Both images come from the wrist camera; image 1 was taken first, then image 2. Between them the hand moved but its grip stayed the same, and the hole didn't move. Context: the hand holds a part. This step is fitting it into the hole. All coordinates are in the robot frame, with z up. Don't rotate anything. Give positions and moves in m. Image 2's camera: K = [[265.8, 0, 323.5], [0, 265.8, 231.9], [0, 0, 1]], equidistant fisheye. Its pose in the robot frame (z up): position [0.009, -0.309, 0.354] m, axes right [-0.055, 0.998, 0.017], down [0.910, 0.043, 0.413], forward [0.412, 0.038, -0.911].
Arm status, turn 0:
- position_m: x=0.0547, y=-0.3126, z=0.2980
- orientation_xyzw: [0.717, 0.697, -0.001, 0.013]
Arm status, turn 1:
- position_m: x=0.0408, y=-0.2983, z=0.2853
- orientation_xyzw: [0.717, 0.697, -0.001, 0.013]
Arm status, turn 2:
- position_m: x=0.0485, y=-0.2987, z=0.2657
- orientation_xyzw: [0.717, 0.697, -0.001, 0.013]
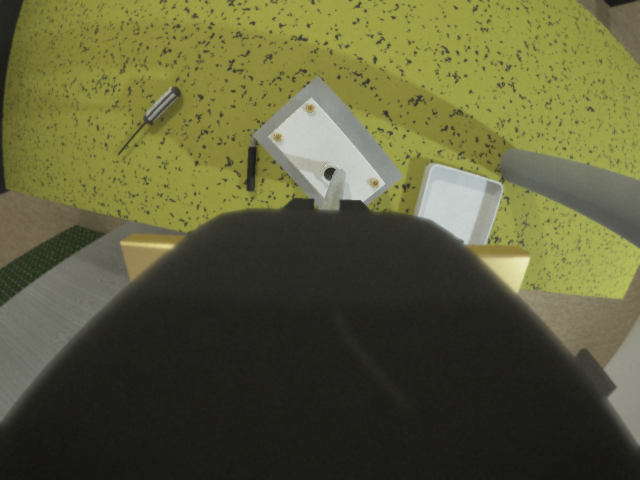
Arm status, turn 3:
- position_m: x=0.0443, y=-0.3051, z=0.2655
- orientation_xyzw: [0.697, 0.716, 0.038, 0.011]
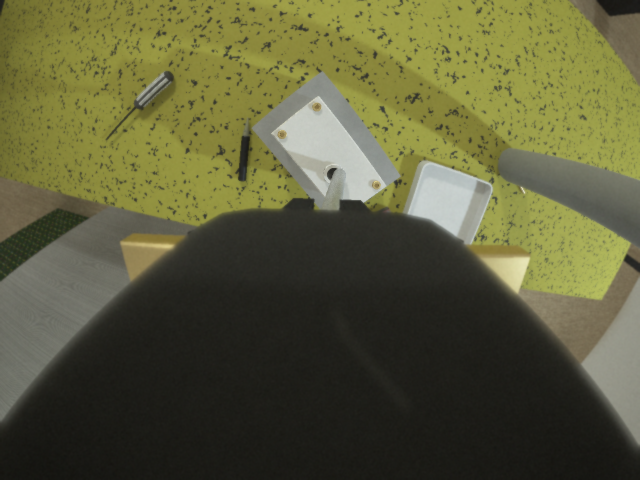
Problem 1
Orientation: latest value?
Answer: [0.697, 0.716, 0.038, 0.011]
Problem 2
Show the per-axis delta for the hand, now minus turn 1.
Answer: x=0.0035, y=-0.0068, z=-0.0198
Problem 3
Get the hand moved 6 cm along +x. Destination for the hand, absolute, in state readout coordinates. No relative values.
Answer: x=0.1043, y=-0.3051, z=0.2655
